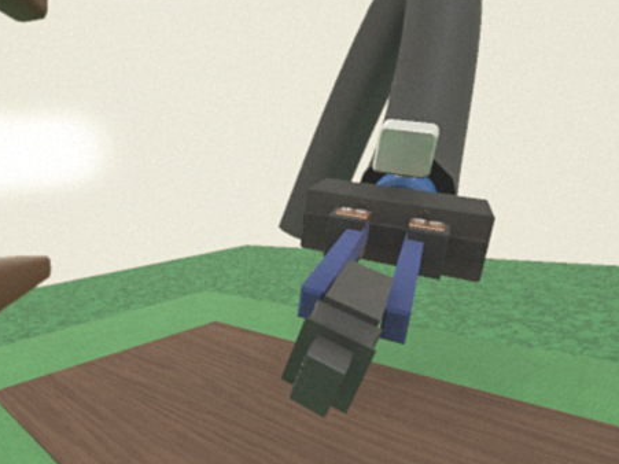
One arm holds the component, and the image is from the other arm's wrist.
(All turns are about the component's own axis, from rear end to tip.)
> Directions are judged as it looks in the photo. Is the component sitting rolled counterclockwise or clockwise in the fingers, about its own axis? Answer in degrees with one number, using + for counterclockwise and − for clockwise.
-13
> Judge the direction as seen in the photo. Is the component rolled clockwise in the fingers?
Yes
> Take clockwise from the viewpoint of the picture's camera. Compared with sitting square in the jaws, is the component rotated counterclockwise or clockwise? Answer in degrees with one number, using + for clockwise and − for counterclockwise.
13
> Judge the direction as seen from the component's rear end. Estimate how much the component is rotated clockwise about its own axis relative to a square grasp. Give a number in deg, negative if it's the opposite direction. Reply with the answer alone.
-13
